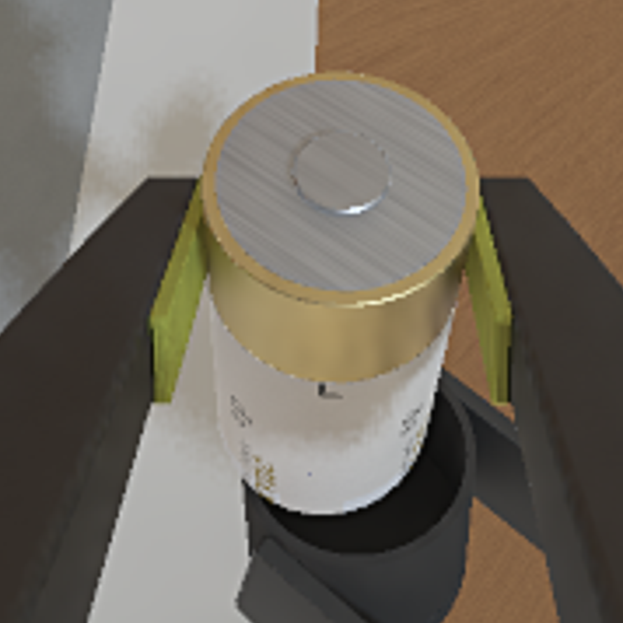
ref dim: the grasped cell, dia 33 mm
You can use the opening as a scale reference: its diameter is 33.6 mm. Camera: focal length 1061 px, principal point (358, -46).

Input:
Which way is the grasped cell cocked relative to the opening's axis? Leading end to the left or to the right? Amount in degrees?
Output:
Left, 3°
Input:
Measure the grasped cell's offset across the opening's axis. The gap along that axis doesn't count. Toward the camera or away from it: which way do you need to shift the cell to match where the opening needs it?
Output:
Toward
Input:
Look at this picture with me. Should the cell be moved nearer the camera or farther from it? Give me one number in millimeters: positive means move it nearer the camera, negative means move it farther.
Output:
+5.3 mm
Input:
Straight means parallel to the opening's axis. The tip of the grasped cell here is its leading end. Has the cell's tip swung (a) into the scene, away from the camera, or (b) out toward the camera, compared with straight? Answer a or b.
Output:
a
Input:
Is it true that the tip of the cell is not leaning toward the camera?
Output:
Yes
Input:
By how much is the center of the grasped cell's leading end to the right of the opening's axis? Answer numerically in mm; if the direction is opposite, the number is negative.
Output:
-5.4
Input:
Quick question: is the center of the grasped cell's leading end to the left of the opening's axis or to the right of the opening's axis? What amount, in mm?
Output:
Left, 5.4 mm
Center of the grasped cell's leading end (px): (323, 403)
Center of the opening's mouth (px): (358, 446)
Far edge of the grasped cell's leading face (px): (323, 306)
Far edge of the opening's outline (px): (355, 355)
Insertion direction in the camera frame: [0.00, 0.85, 0.53]
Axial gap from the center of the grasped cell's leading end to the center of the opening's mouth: 3.3 mm
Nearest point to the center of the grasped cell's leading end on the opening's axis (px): (358, 433)
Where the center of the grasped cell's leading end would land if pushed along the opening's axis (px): (323, 416)
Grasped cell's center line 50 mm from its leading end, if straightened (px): (316, 166)
